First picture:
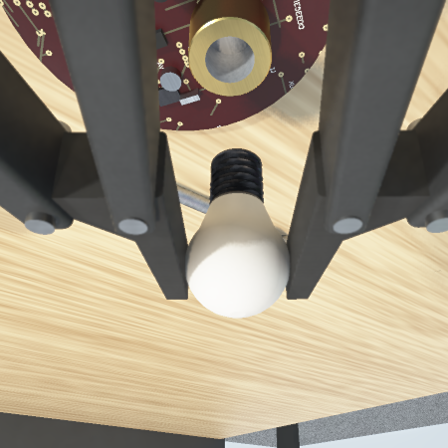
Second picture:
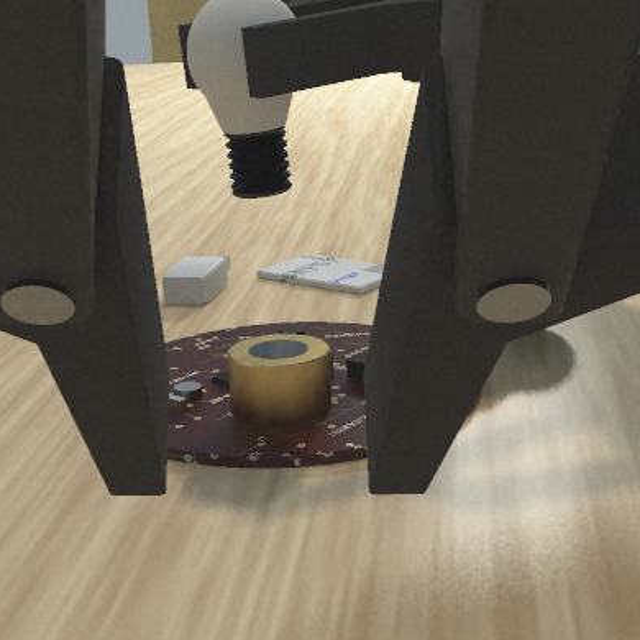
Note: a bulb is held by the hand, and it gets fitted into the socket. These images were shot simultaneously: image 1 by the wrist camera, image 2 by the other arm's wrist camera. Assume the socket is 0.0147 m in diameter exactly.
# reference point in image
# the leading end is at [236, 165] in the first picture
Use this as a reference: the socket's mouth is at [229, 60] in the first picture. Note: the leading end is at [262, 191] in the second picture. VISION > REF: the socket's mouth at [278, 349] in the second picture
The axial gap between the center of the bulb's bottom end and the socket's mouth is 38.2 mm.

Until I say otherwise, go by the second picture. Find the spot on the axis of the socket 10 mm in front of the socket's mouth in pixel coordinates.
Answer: [276, 309]
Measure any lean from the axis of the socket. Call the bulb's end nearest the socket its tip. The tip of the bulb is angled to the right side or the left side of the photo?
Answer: It is angled to the right side.
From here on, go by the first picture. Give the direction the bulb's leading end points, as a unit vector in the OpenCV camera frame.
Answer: [0.00, -0.92, 0.38]
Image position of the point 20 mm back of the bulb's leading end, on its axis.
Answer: [236, 230]
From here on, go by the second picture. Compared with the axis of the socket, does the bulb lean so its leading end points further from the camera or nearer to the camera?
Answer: further
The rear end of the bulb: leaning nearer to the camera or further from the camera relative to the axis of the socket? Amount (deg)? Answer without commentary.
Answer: 2 degrees nearer
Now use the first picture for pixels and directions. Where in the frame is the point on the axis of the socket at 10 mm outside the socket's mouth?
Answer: [229, 83]
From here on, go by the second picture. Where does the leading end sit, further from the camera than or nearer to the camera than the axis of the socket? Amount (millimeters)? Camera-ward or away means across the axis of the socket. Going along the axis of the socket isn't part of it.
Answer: 3 mm nearer
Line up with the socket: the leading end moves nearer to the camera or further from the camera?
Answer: further
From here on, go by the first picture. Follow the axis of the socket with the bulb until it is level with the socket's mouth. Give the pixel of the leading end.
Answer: [235, 70]
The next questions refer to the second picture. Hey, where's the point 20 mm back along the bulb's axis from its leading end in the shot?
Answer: [250, 98]
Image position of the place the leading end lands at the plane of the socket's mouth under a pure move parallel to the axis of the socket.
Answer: [270, 353]
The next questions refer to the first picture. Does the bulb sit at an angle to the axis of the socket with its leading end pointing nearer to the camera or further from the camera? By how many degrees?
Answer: 4 degrees nearer
